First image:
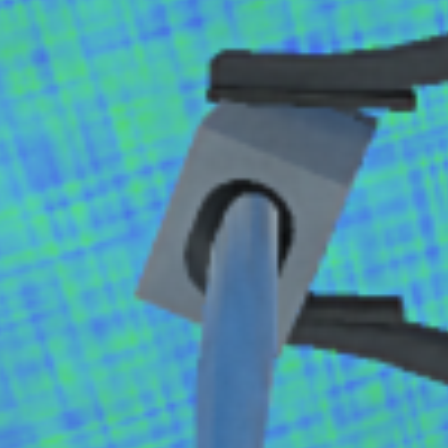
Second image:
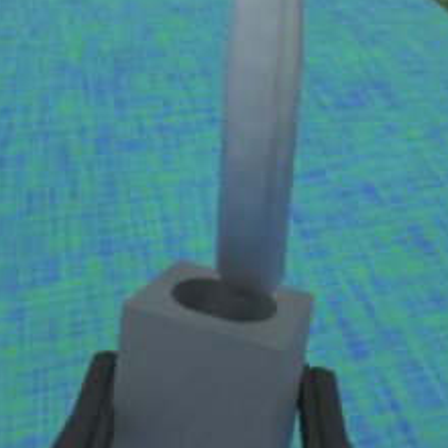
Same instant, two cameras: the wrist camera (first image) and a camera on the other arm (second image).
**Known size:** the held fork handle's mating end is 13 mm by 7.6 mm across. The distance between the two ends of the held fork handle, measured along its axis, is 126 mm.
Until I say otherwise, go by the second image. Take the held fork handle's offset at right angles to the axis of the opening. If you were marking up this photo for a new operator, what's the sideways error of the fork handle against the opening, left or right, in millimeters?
Right, 4.2 mm
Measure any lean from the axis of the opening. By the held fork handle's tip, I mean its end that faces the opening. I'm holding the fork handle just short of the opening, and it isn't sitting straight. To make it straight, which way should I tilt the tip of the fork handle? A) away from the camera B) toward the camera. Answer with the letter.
B
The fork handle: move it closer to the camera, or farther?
Farther
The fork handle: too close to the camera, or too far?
Too close
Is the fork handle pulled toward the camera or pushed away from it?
pulled
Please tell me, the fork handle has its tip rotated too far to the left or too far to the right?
Too far to the right.
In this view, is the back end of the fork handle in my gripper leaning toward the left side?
Yes
